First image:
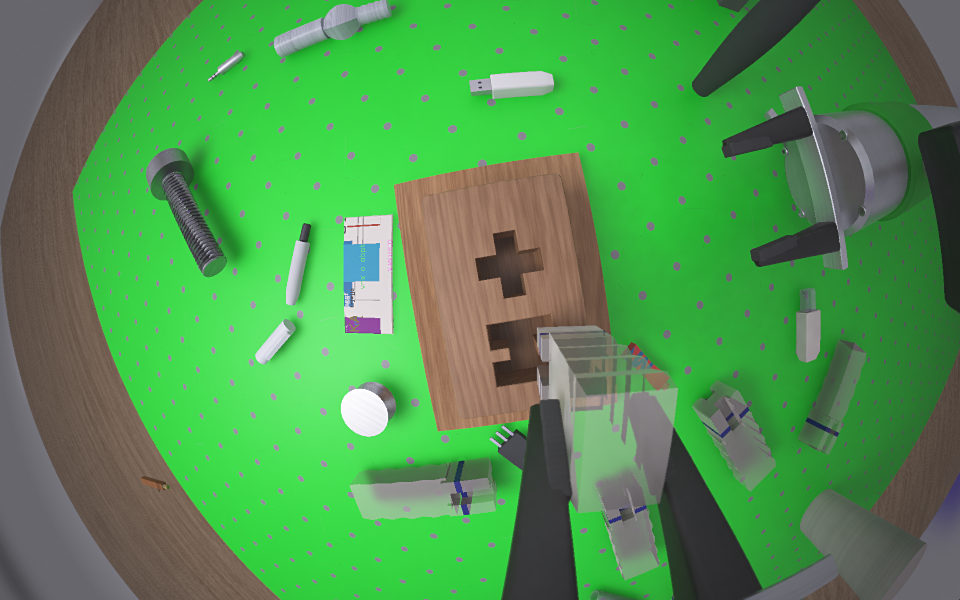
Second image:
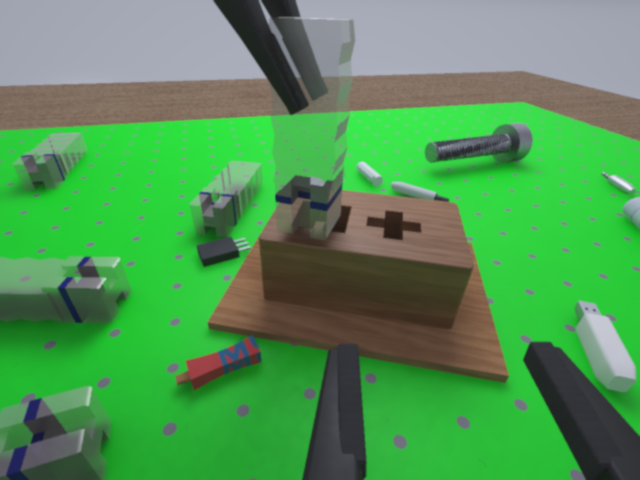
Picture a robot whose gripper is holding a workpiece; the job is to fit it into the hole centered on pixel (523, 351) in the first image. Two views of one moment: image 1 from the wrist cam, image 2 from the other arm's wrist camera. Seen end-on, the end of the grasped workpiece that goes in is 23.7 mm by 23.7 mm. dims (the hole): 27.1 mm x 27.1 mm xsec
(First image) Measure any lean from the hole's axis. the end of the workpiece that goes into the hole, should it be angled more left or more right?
left
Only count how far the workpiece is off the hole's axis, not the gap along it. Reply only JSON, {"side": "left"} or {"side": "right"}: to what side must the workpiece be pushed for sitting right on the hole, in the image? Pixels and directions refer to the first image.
{"side": "left"}
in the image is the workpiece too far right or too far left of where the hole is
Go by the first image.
too far right
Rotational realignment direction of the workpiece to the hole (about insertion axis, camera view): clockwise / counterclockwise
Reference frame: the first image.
counterclockwise
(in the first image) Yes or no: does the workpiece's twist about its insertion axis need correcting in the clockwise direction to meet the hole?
No
